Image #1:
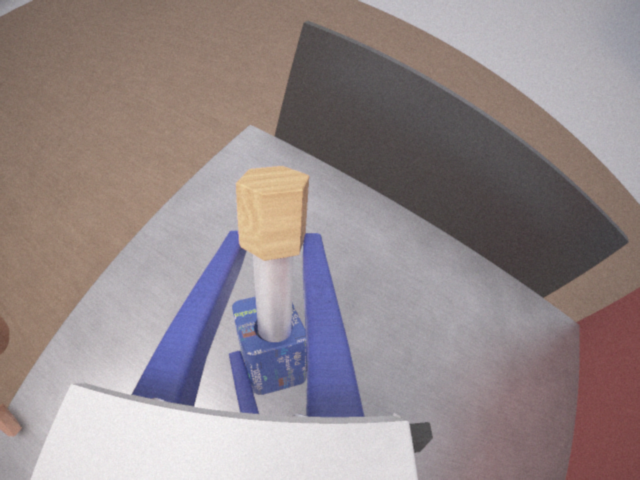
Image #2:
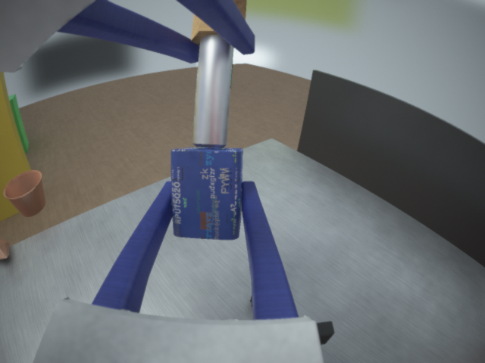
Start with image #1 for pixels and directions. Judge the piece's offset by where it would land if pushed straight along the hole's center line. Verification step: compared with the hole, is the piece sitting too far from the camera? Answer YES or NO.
NO

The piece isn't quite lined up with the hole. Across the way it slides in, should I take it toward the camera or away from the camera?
away

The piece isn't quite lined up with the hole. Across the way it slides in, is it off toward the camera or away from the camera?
toward

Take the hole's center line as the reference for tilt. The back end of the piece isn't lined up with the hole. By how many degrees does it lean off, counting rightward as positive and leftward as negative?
+2°

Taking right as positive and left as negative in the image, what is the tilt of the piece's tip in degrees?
-2°
